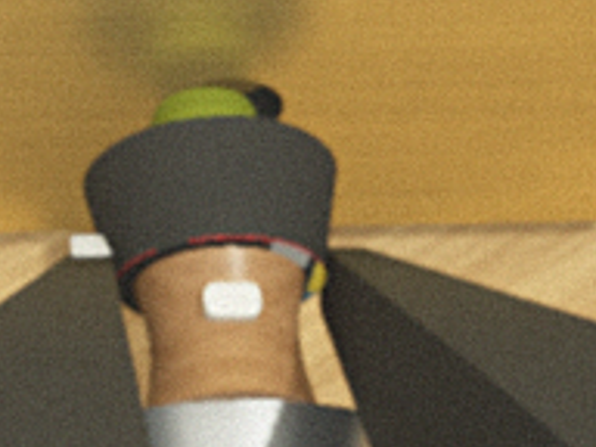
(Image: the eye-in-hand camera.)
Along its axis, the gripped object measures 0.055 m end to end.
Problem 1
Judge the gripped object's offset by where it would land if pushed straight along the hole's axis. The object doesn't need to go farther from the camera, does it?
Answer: Yes, it does.
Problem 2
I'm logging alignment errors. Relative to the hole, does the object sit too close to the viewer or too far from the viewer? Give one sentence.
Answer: It sits too close to the viewer.
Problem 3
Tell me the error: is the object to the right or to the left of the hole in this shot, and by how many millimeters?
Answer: To the left, 2.6 millimeters
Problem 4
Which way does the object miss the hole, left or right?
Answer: left
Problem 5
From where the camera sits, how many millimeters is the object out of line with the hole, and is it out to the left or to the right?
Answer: 2.6 mm, to the left
